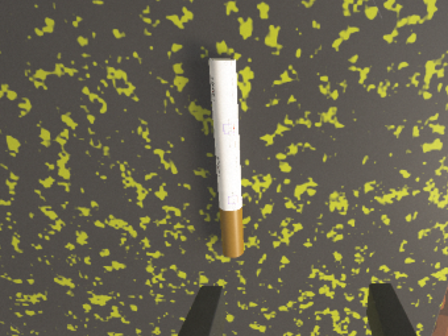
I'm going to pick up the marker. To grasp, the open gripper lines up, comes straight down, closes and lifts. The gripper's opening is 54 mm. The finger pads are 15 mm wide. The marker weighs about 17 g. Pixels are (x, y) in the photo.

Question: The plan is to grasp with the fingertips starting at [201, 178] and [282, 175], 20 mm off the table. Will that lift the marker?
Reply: No.
